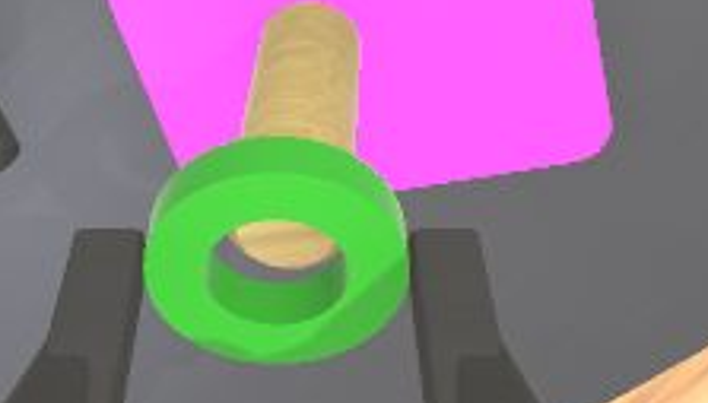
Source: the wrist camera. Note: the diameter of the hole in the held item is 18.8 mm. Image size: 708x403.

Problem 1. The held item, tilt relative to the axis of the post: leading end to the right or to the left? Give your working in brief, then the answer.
Leading end at [277, 234]
10 mm back along its center line: [276, 290]
If it were straight, that would be at [269, 290]
The difference has a component of 6.6 px to the right
At about 7.92 px/mm, that's 6.6 / 7.92 = 0.8 mm
Its back end leans asin(0.8 / 10) = 5° that way, so its leading end points to the left
Answer: left
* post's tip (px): [285, 231]
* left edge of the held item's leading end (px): [150, 223]
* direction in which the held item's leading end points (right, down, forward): [0.00, -0.51, 0.86]
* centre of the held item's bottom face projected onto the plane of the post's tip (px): [278, 226]
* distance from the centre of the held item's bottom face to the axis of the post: 1.3 mm
